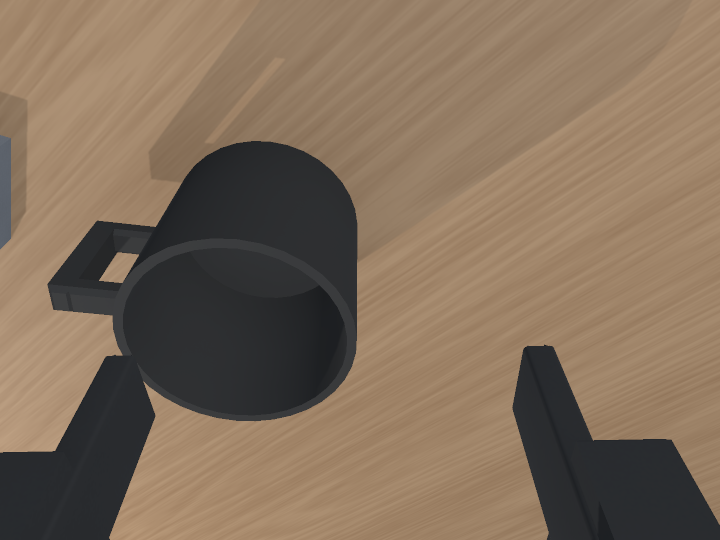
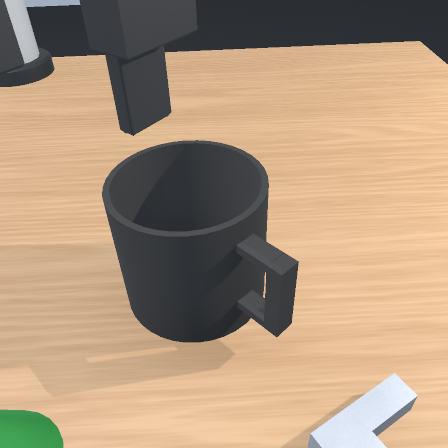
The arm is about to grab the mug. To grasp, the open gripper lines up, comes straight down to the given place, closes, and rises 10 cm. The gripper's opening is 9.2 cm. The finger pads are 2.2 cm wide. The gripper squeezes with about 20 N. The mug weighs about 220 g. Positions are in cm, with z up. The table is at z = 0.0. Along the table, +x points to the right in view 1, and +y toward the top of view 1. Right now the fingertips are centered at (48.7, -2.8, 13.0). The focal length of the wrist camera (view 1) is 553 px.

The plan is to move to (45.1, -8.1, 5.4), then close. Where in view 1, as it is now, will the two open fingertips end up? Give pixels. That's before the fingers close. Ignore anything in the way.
(146, 338) and (366, 333)

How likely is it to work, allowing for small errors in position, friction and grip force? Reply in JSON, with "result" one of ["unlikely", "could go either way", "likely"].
{"result": "likely"}

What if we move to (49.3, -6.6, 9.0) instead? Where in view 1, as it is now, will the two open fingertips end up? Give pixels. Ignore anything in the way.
(225, 375) and (488, 370)

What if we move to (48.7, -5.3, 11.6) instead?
(181, 406) and (490, 399)

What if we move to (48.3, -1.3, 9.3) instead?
(162, 254) and (480, 246)

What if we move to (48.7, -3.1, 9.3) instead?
(187, 301) and (486, 294)

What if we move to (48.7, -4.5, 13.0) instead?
(161, 427) and (505, 420)

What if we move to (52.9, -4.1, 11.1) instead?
(320, 367) and (636, 360)

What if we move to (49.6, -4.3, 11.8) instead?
(202, 389) and (527, 382)

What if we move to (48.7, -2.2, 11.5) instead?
(161, 326) and (505, 318)
